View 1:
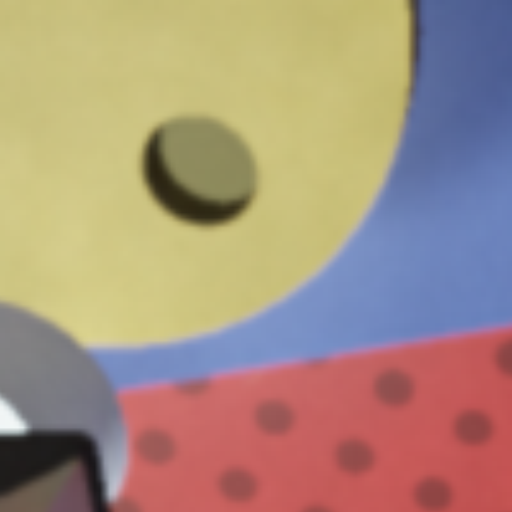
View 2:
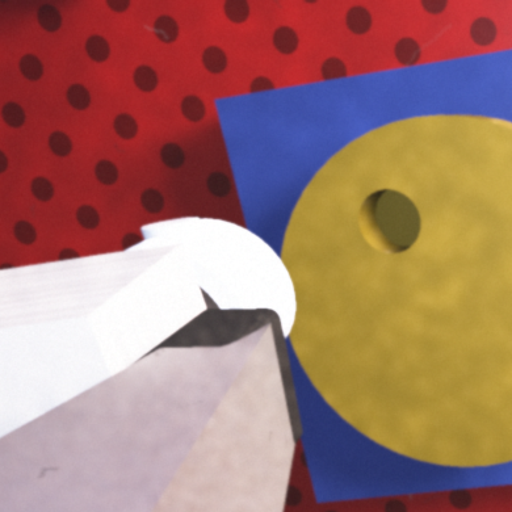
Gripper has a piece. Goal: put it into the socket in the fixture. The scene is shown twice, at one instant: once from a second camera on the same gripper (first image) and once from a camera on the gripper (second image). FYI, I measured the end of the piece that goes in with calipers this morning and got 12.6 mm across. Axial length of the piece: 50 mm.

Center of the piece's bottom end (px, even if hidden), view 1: [47, 386]
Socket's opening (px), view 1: [199, 171]
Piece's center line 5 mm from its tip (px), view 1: [23, 404]
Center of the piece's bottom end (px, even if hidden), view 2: [248, 272]
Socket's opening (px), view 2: [389, 221]
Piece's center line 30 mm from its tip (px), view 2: [147, 345]
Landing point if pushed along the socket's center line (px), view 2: [389, 221]
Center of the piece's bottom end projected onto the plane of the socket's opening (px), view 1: [199, 172]
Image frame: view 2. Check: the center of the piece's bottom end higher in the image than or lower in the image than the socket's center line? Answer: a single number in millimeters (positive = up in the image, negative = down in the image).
0.1
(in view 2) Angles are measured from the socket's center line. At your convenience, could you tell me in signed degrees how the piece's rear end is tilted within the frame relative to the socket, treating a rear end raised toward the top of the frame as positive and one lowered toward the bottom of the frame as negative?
-8°
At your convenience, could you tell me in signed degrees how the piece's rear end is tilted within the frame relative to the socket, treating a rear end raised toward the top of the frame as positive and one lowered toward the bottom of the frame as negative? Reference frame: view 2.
-8°
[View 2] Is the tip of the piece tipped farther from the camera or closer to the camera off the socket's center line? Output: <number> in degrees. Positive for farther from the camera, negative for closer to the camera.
2
